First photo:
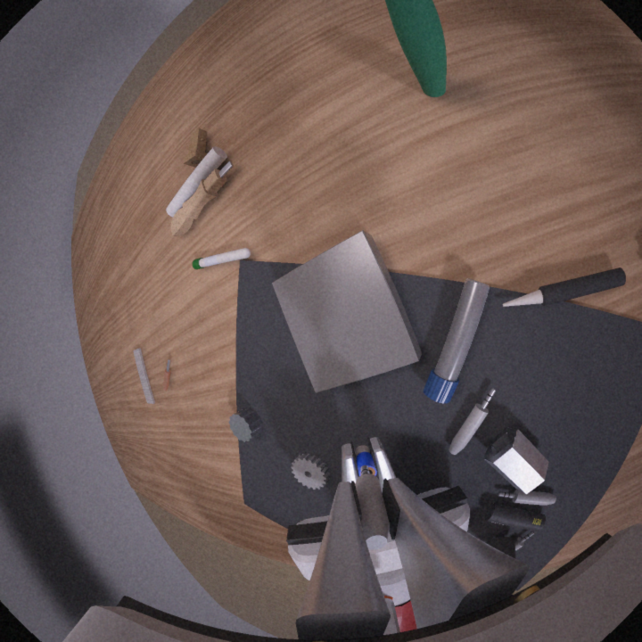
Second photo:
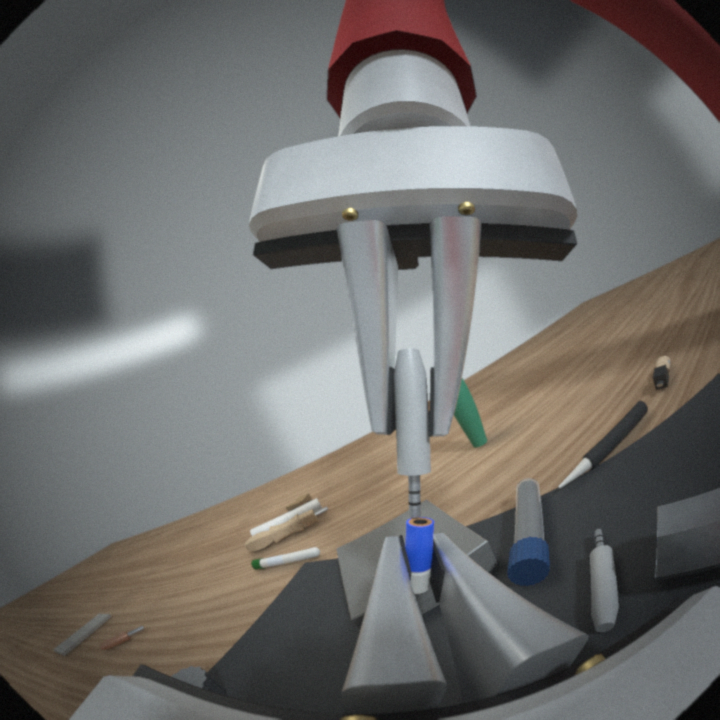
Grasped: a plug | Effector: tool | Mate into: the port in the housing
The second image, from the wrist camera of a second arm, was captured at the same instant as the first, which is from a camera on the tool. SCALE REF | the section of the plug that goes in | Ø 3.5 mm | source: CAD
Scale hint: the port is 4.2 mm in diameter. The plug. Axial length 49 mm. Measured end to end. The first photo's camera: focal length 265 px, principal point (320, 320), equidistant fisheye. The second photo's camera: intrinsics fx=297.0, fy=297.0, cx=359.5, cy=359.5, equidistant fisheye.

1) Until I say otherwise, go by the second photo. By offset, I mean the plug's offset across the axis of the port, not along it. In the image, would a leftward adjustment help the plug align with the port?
No
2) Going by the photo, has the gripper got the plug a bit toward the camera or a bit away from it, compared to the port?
A bit away from the camera, 3.1 mm.
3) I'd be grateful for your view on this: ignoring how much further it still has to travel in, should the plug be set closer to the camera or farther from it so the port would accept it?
closer
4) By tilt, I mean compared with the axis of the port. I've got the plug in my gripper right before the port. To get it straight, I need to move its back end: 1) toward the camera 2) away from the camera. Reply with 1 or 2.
1
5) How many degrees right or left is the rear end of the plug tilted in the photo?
2° left.
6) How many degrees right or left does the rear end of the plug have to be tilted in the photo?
2° right.
